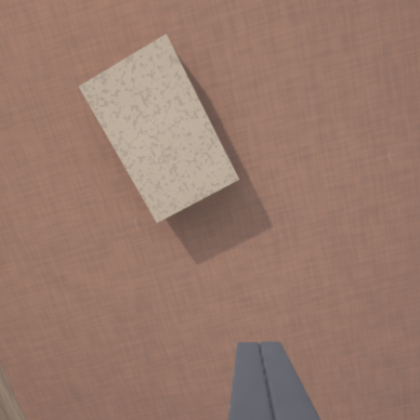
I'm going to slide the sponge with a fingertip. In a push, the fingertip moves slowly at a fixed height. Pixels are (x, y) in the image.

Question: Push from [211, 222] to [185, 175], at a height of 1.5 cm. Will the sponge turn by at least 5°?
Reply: No.
